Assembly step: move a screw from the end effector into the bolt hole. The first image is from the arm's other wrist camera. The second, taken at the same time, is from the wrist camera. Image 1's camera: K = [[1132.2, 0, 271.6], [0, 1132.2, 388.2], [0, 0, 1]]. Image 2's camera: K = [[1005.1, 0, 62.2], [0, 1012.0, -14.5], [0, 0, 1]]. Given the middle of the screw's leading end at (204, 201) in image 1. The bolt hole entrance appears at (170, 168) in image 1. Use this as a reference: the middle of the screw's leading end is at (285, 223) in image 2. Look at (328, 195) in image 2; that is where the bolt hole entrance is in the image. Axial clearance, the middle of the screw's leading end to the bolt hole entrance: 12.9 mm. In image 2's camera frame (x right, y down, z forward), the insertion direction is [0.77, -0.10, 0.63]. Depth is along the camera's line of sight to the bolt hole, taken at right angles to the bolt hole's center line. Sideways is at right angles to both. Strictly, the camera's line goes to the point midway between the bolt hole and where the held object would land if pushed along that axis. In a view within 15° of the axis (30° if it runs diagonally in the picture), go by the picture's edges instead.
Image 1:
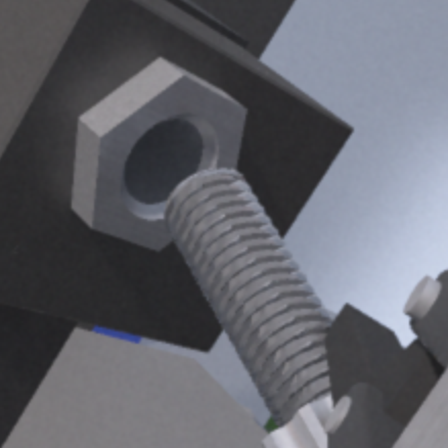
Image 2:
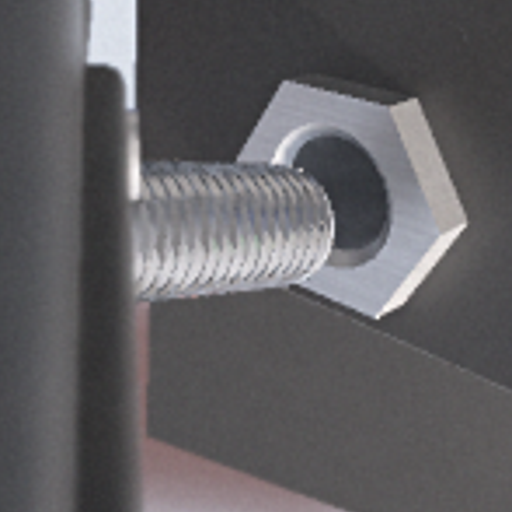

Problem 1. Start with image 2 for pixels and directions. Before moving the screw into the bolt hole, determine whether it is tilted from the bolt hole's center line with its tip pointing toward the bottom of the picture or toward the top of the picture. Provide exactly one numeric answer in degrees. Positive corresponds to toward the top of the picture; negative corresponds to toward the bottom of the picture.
-10
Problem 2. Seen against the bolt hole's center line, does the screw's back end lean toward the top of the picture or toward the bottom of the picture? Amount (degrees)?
10 degrees up
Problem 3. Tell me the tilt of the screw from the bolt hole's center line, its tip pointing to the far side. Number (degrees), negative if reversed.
10
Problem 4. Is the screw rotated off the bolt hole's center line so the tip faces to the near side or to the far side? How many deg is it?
10 degrees to the far side
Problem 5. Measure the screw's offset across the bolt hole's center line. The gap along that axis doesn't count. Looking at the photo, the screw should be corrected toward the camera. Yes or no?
No
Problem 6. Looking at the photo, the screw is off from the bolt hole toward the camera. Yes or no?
Yes
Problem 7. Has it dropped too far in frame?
Yes
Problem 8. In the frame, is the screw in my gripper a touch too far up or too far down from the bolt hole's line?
down
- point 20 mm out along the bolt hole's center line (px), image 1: (237, 225)
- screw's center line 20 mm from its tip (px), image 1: (254, 285)
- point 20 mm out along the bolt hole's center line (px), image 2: (237, 231)
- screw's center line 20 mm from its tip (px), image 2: (192, 227)
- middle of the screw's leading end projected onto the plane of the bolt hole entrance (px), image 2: (342, 200)
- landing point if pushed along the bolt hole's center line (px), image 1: (161, 164)
